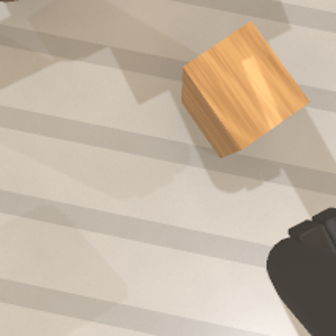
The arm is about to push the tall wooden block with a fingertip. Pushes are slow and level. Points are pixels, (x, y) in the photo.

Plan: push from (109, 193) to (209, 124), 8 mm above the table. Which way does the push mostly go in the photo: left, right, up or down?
right

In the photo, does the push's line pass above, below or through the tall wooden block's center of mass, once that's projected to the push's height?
Through it

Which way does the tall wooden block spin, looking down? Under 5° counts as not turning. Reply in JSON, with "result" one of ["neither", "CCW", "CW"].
{"result": "neither"}
